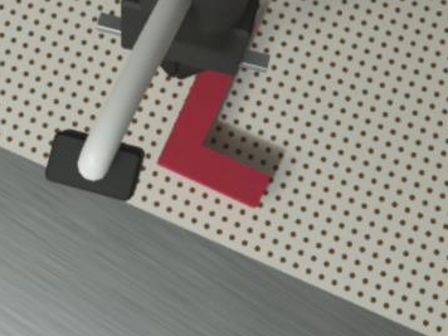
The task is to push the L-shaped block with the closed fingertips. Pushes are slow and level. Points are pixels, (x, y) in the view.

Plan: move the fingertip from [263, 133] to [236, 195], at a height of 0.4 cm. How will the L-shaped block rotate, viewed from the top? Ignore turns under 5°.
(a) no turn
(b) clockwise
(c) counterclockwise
b
